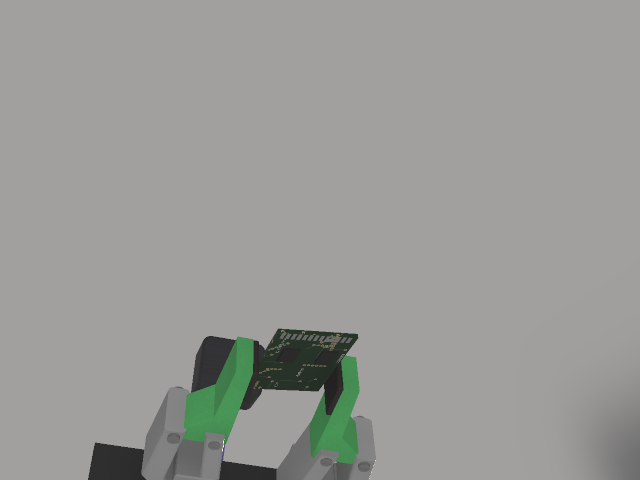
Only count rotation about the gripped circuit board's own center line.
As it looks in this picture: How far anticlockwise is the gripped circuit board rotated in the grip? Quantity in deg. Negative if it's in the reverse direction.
9
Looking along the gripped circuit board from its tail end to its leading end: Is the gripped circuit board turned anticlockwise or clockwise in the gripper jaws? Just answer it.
Clockwise
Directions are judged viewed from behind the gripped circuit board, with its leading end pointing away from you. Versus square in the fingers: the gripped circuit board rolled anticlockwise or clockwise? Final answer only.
Clockwise
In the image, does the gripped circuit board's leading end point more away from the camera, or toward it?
Toward
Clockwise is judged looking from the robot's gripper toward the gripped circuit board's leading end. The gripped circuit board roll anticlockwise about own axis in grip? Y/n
No
